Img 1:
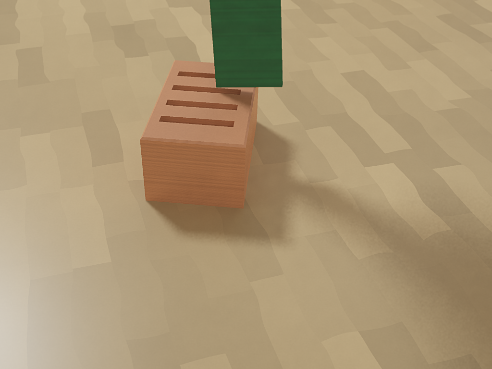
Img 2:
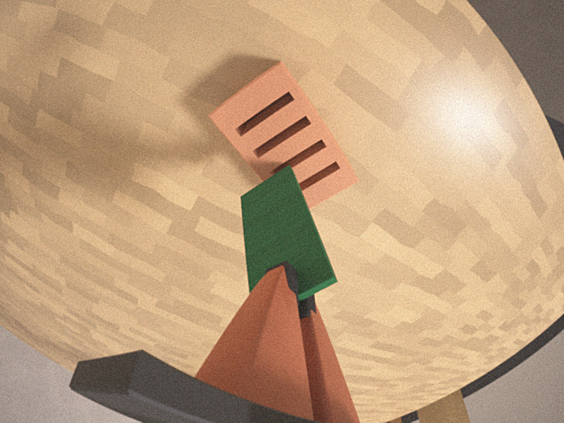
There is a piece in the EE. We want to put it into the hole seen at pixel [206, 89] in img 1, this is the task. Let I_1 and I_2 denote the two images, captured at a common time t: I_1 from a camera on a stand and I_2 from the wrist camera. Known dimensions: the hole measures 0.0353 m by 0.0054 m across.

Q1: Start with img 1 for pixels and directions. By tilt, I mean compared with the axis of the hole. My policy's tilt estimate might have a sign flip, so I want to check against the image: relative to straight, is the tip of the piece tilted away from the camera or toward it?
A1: The tip is tilted toward the camera.
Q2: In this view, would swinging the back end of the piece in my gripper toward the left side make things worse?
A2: Yes
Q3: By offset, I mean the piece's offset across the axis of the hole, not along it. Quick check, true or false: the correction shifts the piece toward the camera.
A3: False
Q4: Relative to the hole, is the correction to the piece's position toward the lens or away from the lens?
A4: Away from the lens
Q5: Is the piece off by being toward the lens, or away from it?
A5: Toward the lens, 2 mm.
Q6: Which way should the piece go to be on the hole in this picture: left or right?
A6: left
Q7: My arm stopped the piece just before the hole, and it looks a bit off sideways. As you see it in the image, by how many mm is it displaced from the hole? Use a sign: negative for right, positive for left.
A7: -22 mm
